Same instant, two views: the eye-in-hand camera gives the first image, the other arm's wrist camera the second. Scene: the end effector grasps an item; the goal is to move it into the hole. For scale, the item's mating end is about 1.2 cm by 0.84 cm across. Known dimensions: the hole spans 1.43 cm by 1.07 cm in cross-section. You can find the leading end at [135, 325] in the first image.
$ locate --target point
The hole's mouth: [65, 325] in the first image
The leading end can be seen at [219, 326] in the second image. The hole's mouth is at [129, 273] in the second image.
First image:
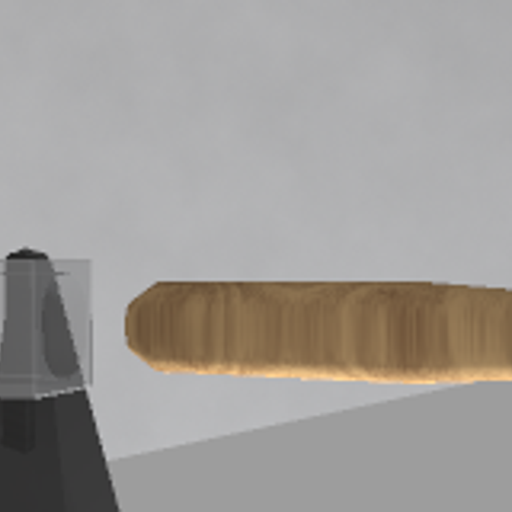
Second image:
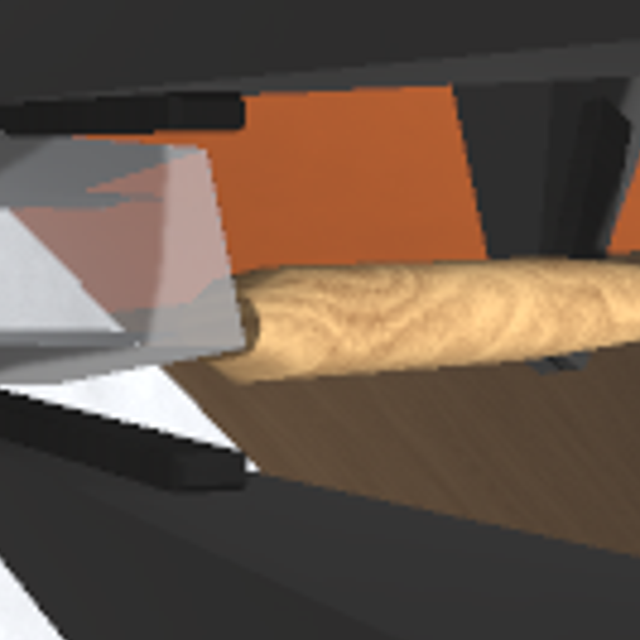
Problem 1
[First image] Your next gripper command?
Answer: Tilt the item's tail end 3° further from the camera, pivoting on its leading end. Move the item 4.0 mm nearer to the camera. Then guide it straight in.
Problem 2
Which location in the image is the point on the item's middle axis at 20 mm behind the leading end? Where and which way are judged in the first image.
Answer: [270, 329]
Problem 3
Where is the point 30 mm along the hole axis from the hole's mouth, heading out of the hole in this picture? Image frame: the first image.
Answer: [272, 328]
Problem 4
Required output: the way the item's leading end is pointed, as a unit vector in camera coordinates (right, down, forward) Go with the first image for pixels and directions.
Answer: [-0.89, 0.01, 0.46]
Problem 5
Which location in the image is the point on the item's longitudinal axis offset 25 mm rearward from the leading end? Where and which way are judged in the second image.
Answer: [425, 315]
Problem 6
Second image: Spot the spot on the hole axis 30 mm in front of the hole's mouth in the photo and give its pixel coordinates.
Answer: [388, 283]
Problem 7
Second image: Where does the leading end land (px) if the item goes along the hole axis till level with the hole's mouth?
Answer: [139, 324]
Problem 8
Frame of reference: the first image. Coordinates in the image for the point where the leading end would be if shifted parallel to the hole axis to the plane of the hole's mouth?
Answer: [81, 325]
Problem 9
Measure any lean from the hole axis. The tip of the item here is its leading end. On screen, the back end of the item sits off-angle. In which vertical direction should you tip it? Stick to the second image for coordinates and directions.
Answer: Down
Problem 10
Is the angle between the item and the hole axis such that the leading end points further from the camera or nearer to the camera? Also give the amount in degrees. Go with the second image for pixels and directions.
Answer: 0°
